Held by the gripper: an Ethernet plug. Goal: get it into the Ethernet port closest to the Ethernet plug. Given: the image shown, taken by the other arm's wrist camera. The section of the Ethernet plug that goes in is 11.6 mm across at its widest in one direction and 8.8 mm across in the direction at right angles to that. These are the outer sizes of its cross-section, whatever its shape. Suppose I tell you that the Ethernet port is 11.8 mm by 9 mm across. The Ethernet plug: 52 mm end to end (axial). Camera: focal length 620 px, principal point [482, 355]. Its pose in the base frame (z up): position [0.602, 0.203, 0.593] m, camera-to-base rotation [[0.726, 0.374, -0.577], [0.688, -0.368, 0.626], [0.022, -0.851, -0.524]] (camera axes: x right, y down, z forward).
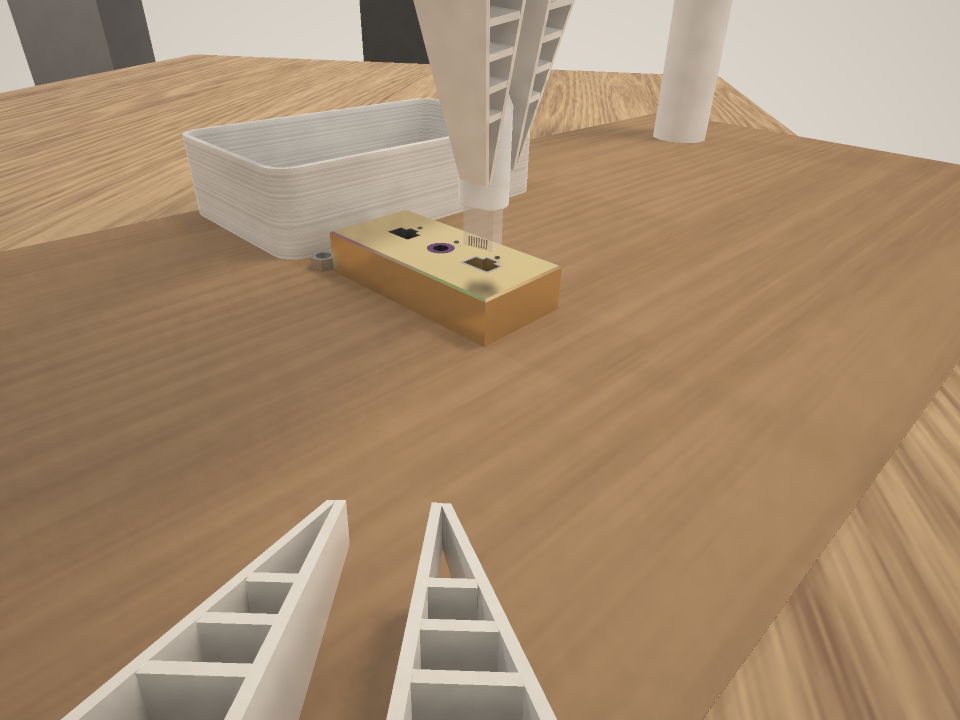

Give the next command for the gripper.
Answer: Twist the Ethernet plug 13 deg clockwise, as seen from its back end. Shift the Ethernet plug 2.1 mm away from the viewer. Then slide it straight in.
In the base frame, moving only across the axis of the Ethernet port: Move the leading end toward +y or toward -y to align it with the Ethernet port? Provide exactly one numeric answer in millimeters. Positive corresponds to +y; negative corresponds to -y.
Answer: 1.4
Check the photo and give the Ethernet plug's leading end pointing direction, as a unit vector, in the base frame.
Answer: [0.00, 0.00, -1.00]
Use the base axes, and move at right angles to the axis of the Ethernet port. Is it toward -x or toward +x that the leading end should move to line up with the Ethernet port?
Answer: -x
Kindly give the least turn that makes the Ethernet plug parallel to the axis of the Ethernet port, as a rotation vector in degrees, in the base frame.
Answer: [0, 0, 0]
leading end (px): [482, 245]
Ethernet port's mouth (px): [481, 264]
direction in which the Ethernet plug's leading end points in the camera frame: [-0.03, 0.85, 0.53]
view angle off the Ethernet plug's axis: 68 deg
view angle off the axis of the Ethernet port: 67 deg
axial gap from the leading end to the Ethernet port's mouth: 7.9 mm
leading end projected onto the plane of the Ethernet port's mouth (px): [481, 266]
